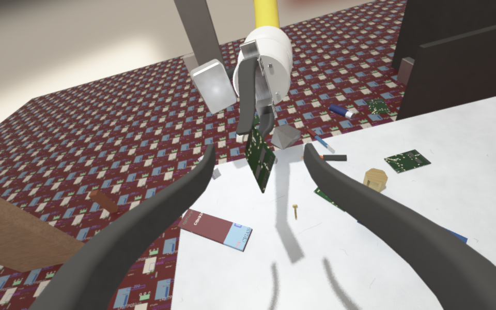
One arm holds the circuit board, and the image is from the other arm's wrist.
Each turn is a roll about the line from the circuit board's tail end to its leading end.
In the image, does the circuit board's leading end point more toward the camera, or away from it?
Toward
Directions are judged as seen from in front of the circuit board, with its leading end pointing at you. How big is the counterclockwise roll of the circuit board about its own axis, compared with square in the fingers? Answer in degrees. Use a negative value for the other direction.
-31.7
